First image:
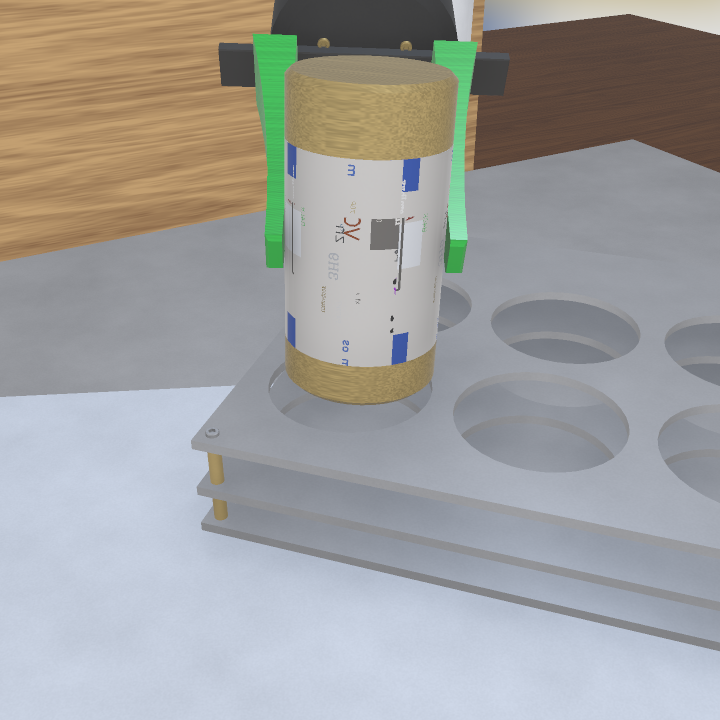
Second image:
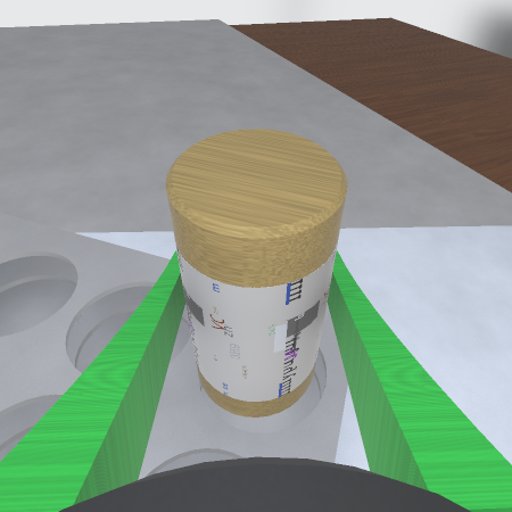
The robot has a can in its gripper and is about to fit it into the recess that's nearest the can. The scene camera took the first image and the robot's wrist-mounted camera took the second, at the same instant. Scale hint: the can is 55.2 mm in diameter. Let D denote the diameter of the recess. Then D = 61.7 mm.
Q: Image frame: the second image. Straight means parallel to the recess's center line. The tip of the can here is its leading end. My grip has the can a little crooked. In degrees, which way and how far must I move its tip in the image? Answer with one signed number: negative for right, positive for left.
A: 1.9°
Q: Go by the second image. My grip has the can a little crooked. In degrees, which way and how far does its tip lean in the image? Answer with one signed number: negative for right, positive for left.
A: -1.9°
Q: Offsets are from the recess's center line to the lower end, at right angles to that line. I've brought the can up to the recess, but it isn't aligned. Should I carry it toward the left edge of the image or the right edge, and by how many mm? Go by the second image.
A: The right edge, 3.4 mm
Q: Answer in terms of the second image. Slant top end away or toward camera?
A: away
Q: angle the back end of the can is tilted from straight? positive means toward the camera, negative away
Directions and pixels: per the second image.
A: +3.7°
